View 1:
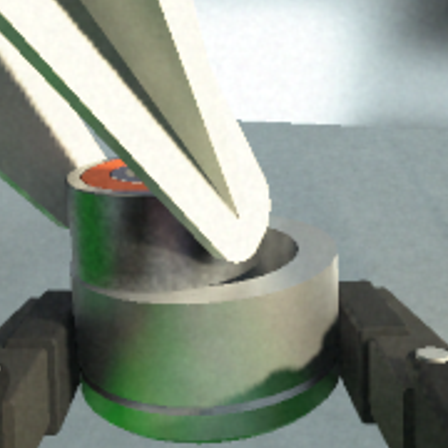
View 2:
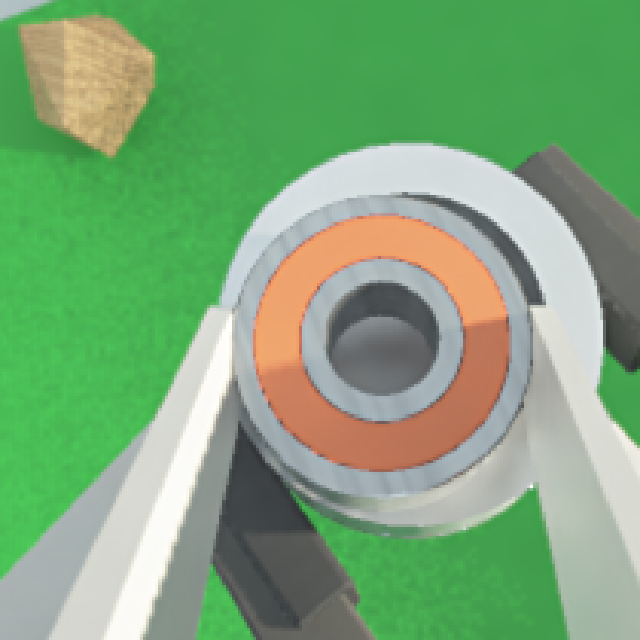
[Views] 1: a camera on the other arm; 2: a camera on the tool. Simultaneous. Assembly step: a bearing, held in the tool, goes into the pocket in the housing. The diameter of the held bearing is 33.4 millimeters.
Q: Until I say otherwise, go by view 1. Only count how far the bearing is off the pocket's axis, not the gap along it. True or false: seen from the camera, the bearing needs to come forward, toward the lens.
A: False
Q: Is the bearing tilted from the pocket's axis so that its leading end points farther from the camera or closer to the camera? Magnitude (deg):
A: 0.0°
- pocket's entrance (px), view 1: (203, 250)
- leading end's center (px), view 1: (168, 256)
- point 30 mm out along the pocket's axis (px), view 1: (193, 86)
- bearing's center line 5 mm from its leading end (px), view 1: (166, 229)
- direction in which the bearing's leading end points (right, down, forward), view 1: [0.06, 0.98, 0.17]
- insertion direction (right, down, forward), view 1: [0.06, 0.98, 0.17]
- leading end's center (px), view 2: (381, 367)
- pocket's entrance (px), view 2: (410, 321)
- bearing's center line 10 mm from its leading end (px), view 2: (381, 349)
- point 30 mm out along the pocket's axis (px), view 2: (418, 249)
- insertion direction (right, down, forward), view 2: [0.00, 0.42, 0.91]
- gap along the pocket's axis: 0 mm
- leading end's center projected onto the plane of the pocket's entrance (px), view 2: (381, 367)
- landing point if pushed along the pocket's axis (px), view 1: (168, 257)
